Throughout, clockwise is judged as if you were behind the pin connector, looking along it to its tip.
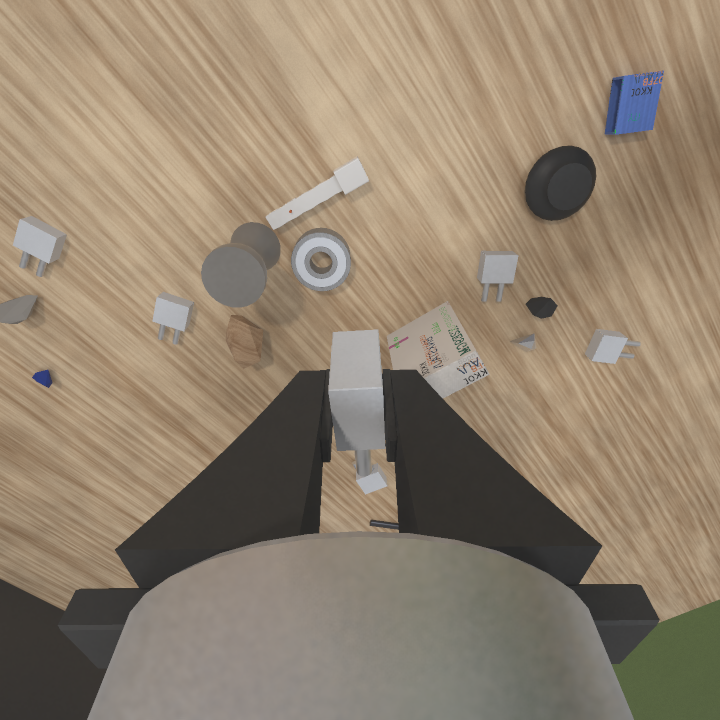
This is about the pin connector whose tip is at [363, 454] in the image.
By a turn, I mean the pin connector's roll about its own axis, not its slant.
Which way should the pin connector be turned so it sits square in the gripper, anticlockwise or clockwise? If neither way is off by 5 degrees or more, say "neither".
neither
